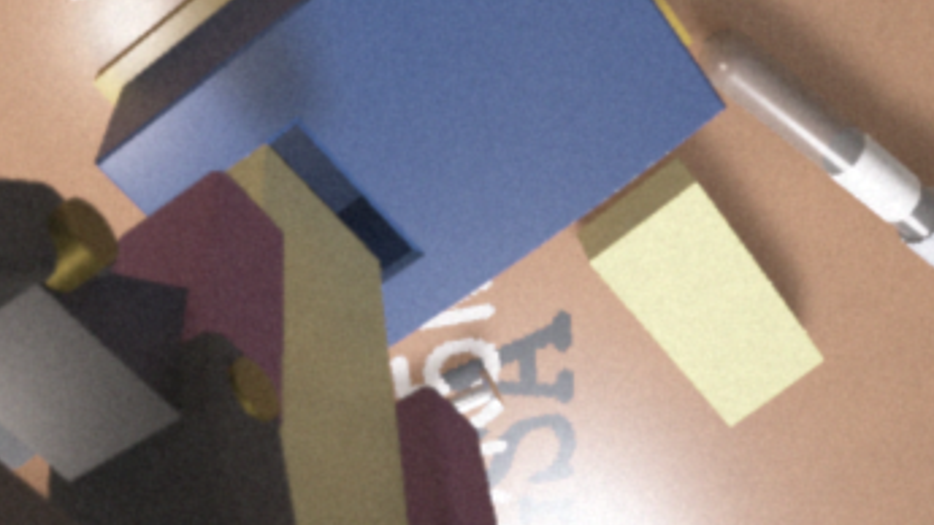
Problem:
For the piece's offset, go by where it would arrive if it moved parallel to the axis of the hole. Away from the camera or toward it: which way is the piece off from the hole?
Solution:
toward
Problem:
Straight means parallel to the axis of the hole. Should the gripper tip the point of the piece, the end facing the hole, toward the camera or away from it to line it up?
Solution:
Away from it
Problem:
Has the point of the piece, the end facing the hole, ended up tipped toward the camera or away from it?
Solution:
Toward the camera
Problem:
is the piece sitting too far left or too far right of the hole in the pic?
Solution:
too far left
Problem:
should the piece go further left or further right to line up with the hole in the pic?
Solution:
further right
